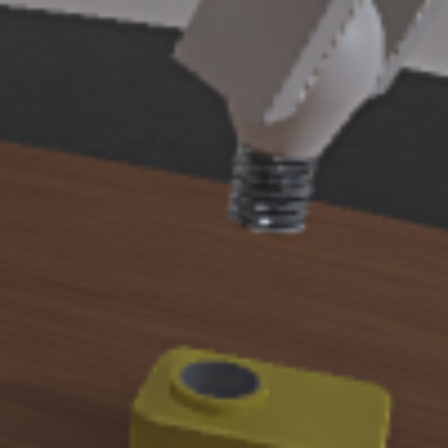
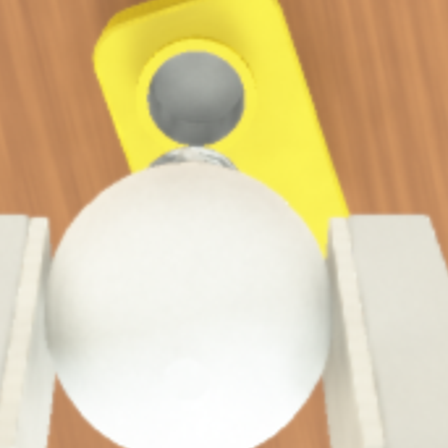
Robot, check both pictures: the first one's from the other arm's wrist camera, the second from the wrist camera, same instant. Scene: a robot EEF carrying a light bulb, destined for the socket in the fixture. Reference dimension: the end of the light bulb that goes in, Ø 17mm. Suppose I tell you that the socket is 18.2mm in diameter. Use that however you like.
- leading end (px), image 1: (265, 221)
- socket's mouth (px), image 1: (220, 378)
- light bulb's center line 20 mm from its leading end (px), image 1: (282, 129)
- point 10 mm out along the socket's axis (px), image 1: (225, 339)
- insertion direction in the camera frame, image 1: [-0.11, 0.87, 0.48]
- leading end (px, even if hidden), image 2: (192, 196)
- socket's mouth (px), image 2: (196, 99)
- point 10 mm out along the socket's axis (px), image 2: (194, 112)
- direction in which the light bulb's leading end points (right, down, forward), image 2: [0.01, -0.20, 0.98]
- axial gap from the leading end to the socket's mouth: 39.5 mm
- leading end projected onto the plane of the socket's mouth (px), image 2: (197, 130)
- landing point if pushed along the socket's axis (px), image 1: (243, 386)
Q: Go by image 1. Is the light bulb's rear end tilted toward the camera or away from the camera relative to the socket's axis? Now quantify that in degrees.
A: 0°
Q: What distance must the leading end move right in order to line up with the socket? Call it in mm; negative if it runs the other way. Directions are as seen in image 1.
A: -5.4
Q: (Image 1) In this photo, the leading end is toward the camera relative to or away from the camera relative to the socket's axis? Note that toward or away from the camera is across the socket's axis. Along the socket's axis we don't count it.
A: toward
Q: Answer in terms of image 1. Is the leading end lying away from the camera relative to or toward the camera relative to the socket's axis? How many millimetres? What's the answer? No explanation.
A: toward, 2.4 mm
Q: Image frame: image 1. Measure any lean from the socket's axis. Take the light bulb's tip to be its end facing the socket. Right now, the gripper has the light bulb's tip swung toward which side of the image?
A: Left
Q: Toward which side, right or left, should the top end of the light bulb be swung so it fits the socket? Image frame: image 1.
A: left
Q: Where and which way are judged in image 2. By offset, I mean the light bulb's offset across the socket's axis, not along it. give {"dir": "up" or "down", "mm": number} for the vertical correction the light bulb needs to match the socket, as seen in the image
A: {"dir": "up", "mm": 5.9}
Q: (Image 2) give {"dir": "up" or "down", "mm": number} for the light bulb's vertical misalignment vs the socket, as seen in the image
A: {"dir": "down", "mm": 5.9}
